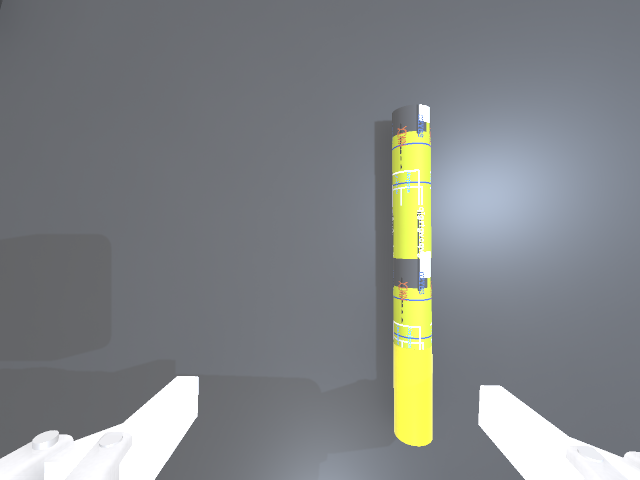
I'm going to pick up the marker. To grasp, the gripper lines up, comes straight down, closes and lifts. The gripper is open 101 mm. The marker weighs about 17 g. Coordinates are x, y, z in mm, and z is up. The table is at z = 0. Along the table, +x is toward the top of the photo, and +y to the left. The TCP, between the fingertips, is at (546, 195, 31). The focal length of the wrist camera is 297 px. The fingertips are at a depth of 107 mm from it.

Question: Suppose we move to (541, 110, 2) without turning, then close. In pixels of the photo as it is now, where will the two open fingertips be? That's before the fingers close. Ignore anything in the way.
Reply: (411, 370) and (629, 377)

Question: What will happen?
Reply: A finger hits the marker on the way in.

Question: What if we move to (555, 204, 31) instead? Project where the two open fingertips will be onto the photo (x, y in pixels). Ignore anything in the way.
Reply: (173, 372) and (454, 380)
